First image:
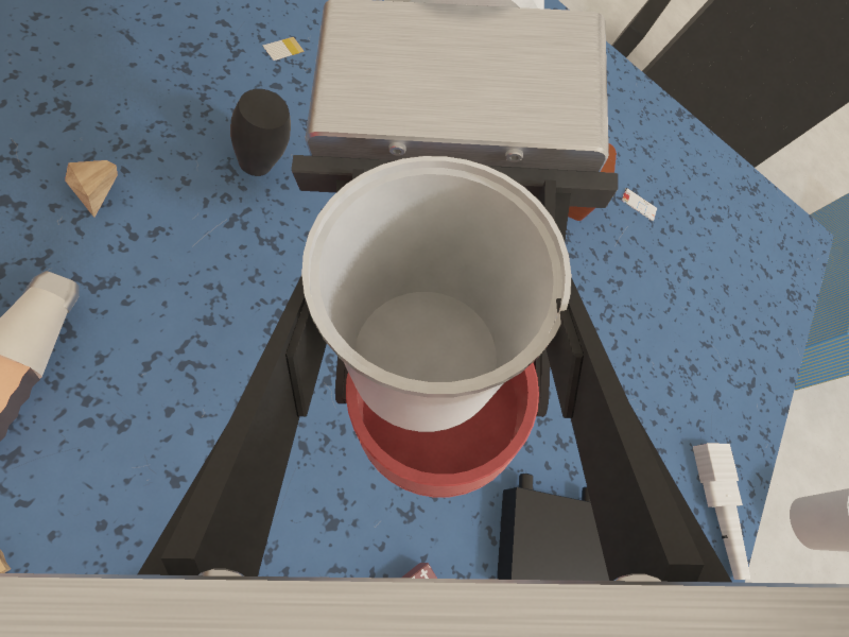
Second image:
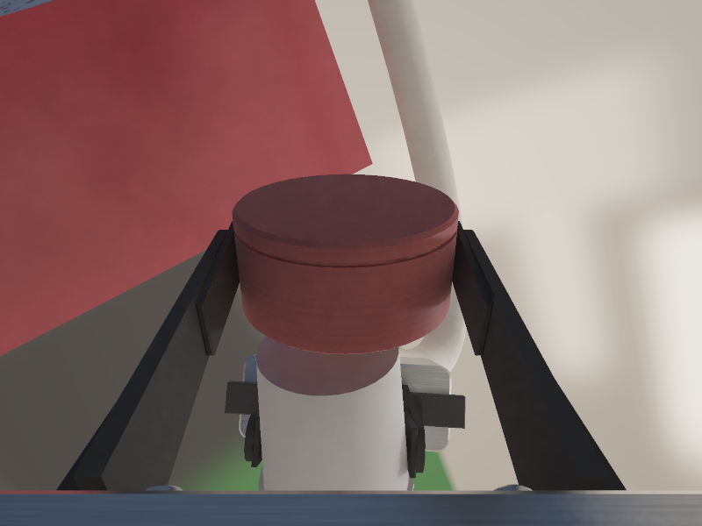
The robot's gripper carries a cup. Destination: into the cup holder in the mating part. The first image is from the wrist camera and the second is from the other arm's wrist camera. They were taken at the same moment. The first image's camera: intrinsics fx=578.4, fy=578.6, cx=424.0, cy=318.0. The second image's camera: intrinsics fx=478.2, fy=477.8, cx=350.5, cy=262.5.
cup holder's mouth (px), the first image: (442, 386)
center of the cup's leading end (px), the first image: (425, 357)
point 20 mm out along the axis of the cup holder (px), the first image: (445, 360)
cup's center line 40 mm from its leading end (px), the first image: (435, 280)
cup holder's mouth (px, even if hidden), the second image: (346, 294)
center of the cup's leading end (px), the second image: (327, 348)
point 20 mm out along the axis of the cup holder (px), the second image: (346, 361)
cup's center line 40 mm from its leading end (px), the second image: (335, 462)
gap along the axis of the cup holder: 13.9 mm
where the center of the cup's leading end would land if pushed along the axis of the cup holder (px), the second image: (326, 300)
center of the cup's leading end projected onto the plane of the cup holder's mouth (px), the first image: (424, 375)
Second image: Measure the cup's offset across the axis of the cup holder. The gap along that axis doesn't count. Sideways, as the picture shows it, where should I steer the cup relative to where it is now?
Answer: Further right
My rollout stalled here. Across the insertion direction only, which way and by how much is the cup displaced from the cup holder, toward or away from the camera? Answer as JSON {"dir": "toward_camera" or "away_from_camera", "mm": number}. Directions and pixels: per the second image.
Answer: {"dir": "toward_camera", "mm": 2.6}
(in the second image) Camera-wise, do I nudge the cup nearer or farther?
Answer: farther
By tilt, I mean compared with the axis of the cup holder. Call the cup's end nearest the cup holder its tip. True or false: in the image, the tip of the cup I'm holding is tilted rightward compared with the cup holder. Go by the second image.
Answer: False
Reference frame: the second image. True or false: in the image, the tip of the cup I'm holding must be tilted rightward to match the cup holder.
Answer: True
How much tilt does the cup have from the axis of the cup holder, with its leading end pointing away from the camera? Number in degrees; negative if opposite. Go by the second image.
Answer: 0
